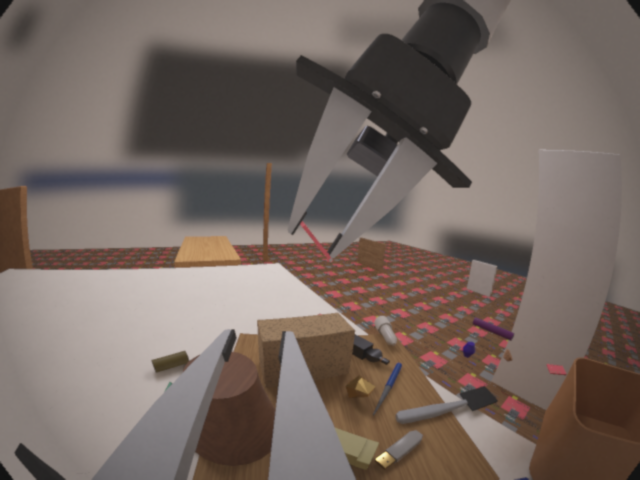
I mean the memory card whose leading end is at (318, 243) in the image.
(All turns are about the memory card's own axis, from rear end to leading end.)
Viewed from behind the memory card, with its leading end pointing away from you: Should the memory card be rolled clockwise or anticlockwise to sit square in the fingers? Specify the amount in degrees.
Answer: 20° clockwise
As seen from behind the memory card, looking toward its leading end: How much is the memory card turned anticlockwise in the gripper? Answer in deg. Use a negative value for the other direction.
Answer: 20
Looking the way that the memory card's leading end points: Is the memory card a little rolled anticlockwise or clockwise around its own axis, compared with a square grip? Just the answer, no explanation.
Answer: anticlockwise
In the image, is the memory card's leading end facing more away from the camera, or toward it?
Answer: toward
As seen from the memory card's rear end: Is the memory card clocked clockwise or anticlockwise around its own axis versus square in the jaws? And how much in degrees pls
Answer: 20° anticlockwise
